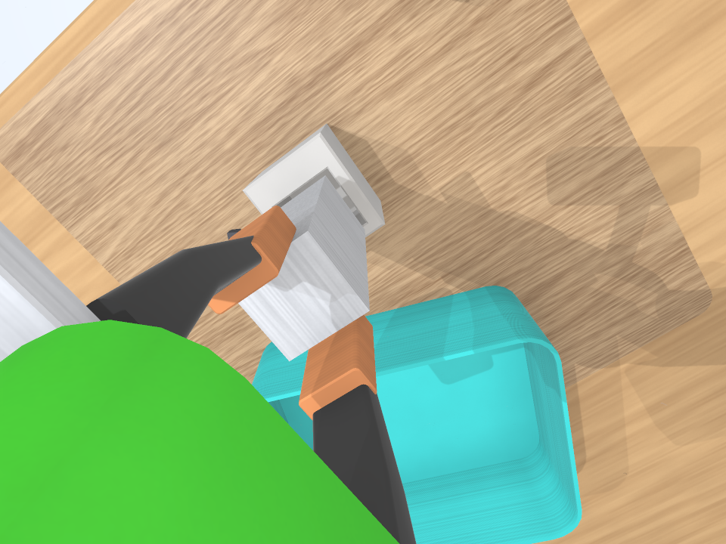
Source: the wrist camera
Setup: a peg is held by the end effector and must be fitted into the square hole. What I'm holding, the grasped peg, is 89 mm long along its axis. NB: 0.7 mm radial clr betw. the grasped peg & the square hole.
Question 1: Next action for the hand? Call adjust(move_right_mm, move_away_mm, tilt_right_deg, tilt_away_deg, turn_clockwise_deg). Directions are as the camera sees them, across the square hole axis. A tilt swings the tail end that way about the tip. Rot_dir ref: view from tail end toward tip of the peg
adjust(0.0, 0.0, 0, 0, 0)
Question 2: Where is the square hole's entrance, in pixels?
(320, 215)
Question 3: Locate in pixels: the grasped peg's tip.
(318, 221)
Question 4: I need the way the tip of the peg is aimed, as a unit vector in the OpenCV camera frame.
[0.00, -0.38, 0.93]
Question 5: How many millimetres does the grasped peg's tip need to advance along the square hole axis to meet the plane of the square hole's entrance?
12 mm
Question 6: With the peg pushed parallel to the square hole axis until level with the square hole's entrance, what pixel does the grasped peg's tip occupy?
(320, 215)
